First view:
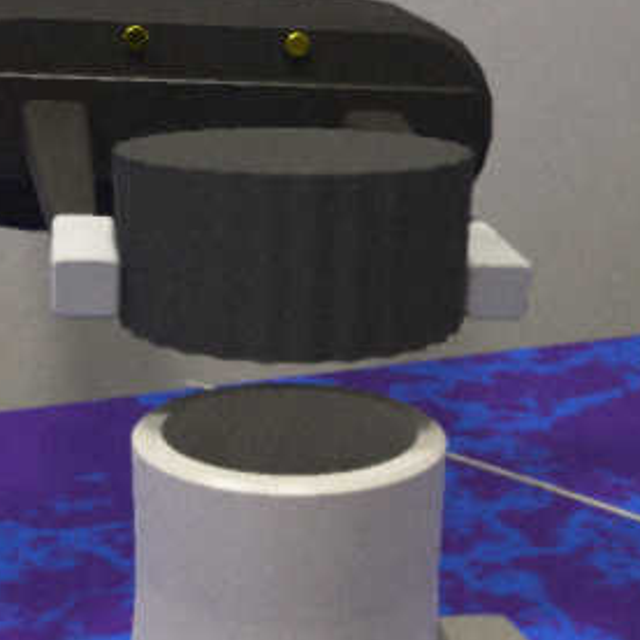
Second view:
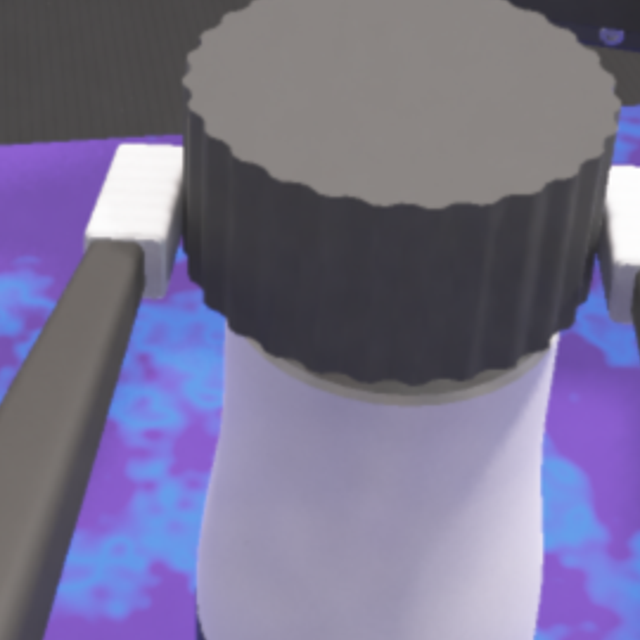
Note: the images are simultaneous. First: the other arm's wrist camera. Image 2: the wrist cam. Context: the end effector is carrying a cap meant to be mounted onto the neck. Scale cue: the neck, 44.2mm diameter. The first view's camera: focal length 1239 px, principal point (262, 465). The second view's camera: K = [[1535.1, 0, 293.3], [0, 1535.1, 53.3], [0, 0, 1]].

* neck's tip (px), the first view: (289, 428)
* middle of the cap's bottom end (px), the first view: (290, 314)
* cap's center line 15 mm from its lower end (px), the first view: (291, 210)
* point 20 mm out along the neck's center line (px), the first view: (291, 288)
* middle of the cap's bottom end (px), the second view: (386, 245)
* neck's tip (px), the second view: (394, 283)
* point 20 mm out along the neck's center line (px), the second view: (405, 157)
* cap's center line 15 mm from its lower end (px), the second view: (395, 142)
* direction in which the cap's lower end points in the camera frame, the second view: [-0.04, 0.86, 0.50]
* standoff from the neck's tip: 13.7 mm
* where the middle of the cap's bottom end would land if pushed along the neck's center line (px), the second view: (379, 332)
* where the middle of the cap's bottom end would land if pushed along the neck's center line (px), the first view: (288, 405)
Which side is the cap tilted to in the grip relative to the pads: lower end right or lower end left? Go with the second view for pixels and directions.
left
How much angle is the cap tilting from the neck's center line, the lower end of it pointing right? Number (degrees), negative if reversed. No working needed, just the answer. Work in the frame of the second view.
0
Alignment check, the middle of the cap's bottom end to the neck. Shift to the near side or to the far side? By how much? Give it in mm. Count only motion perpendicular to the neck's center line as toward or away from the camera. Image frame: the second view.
10.0 mm to the far side
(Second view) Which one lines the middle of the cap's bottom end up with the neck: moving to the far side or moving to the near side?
far side
